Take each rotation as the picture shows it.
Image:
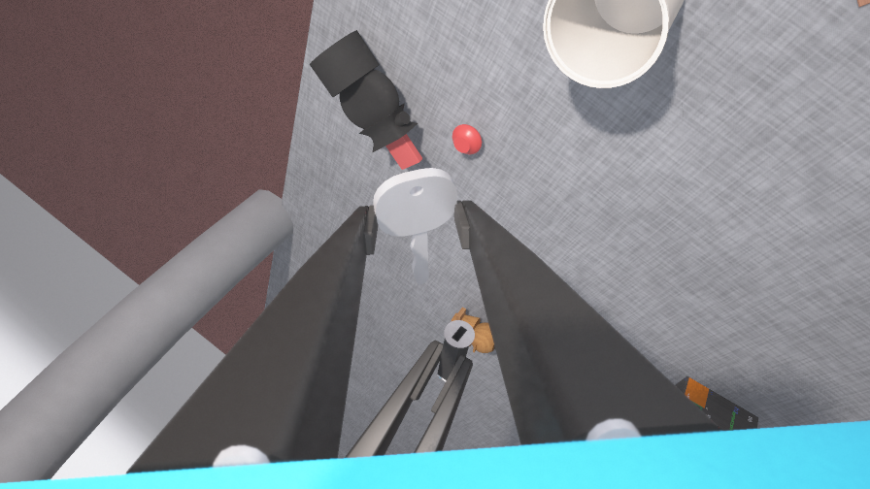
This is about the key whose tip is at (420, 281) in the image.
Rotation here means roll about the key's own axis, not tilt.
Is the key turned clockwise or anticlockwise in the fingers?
Anticlockwise
